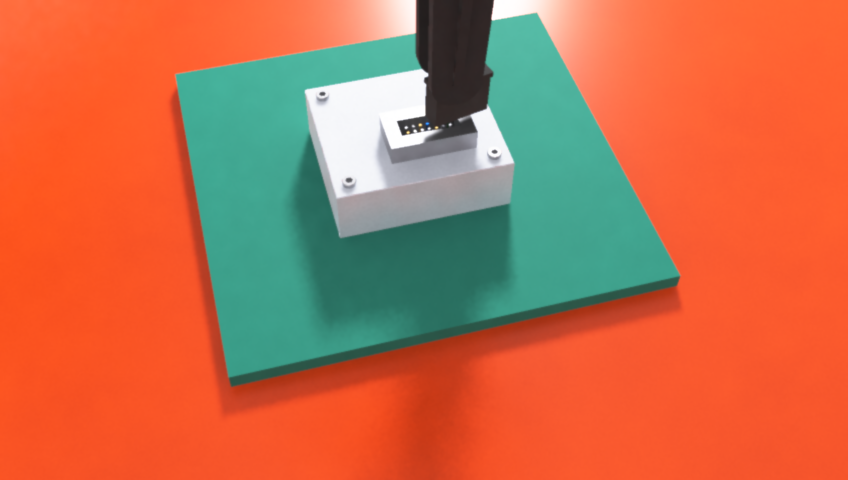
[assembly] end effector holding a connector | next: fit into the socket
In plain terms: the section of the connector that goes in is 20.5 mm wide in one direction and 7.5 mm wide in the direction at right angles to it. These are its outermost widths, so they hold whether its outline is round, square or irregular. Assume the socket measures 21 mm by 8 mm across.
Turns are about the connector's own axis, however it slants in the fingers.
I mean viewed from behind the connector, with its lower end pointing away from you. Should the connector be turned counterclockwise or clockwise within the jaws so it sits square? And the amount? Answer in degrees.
clockwise, 14.0 deg
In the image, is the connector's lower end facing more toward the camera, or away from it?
away
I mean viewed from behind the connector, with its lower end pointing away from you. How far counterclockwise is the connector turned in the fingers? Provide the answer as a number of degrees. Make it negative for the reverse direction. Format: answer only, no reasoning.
14.0
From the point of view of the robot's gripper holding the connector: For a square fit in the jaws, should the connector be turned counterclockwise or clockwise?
clockwise
